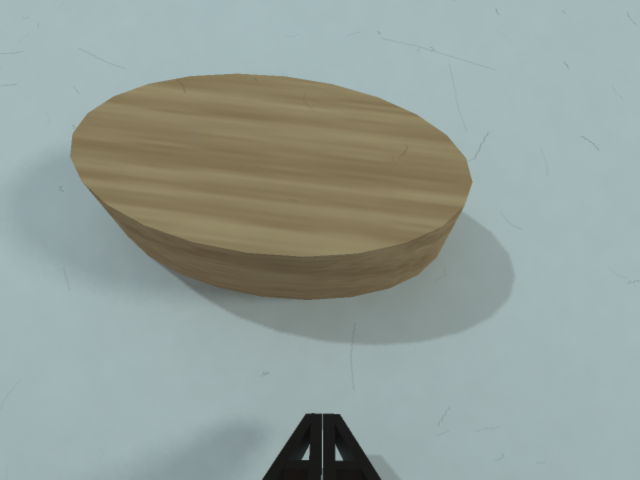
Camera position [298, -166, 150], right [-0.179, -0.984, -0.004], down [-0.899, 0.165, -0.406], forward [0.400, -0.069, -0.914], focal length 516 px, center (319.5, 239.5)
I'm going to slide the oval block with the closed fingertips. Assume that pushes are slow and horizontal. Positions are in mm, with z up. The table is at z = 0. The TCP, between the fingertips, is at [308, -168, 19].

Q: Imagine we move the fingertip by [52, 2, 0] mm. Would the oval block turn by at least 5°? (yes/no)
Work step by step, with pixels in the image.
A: The push goes from [322, 422] to [282, 230].
In the image, it goes mostly up.
The center of mass is at [273, 190].
The push's line passes through the center of mass.
Pushing up, through the center of mass, slides it with almost no turn.
Answer: no
